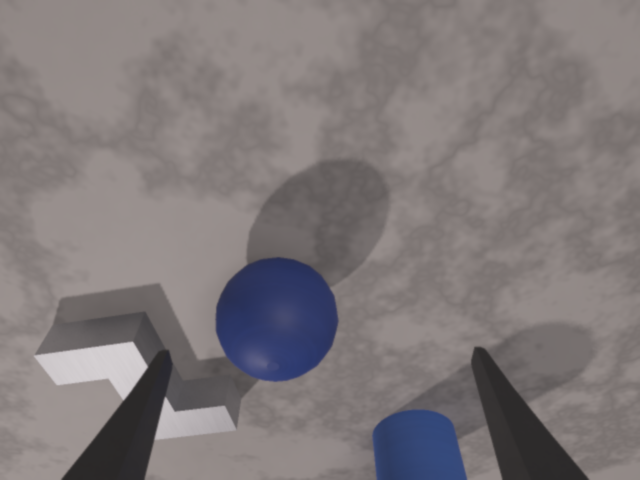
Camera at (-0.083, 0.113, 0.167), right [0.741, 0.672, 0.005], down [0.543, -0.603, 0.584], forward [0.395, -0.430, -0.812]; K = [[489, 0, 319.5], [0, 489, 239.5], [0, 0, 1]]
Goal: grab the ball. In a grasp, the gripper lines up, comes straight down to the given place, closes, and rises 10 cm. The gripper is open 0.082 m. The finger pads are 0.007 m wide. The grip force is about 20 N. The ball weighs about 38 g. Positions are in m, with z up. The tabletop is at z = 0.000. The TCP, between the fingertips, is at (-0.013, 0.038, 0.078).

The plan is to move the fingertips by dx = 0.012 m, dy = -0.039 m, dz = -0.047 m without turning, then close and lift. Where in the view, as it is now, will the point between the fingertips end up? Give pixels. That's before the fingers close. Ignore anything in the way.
(276, 327)

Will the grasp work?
Yes.

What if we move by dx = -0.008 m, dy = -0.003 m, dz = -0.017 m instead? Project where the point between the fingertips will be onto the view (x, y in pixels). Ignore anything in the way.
(294, 304)

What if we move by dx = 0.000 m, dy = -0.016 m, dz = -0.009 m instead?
(286, 357)

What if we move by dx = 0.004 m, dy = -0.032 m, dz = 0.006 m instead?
(258, 431)
